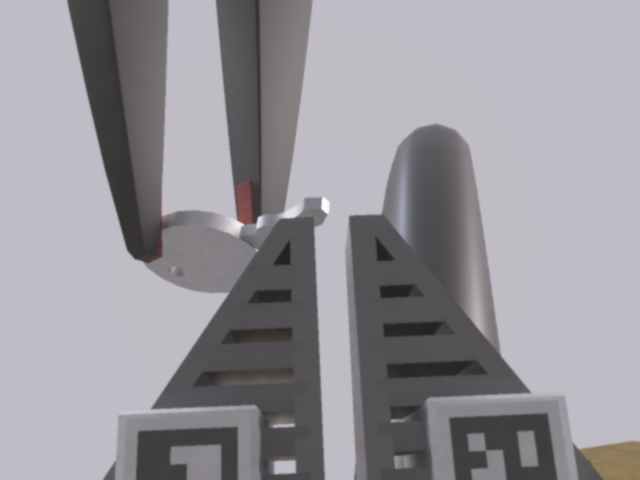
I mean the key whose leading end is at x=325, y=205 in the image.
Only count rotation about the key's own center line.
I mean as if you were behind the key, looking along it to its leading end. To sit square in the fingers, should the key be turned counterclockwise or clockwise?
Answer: clockwise
